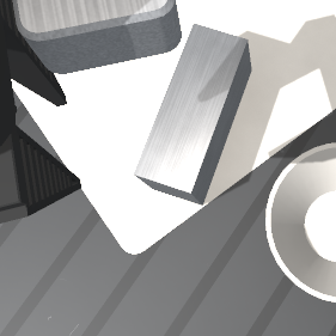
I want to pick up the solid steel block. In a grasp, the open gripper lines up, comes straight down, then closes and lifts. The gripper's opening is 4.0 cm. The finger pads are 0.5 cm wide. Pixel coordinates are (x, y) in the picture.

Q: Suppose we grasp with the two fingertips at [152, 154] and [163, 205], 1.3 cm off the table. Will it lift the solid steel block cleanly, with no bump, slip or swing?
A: No
